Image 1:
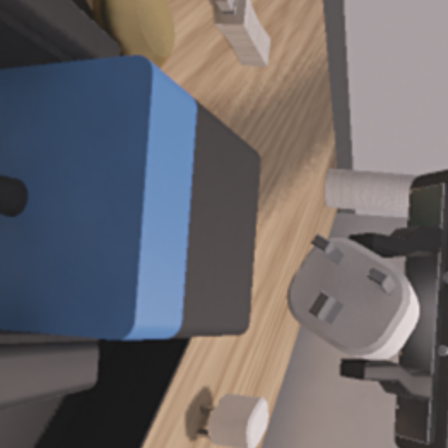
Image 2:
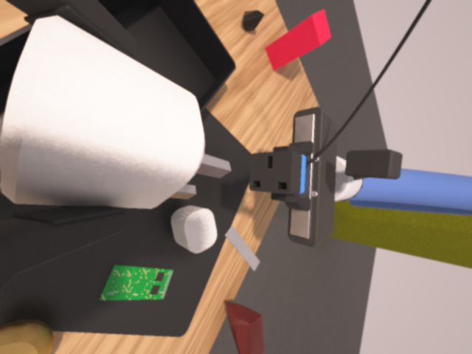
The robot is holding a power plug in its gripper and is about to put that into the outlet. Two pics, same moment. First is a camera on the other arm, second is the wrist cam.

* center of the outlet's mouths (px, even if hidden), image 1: (160, 240)
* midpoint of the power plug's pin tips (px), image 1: (332, 283)
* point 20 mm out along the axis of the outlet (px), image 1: (225, 259)
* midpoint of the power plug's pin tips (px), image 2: (204, 163)
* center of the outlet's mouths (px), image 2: (268, 172)
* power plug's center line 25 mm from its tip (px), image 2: (145, 147)
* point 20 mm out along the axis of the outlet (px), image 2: (252, 170)
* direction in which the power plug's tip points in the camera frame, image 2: [0.67, 0.16, 0.72]
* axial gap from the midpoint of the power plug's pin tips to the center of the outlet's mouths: 66.9 mm
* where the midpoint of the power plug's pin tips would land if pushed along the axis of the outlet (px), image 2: (279, 172)
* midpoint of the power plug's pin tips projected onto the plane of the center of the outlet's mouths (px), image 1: (207, 242)
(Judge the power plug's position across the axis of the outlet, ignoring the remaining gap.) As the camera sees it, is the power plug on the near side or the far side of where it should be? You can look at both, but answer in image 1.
the near side
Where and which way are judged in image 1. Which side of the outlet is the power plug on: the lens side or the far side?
the lens side
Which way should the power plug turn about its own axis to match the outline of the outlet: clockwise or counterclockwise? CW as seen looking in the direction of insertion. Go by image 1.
clockwise
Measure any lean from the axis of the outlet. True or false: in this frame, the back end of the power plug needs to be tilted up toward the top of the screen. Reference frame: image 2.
False
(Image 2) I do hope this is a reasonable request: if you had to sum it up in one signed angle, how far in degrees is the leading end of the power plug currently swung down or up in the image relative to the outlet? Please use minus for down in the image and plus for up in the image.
-6.8°
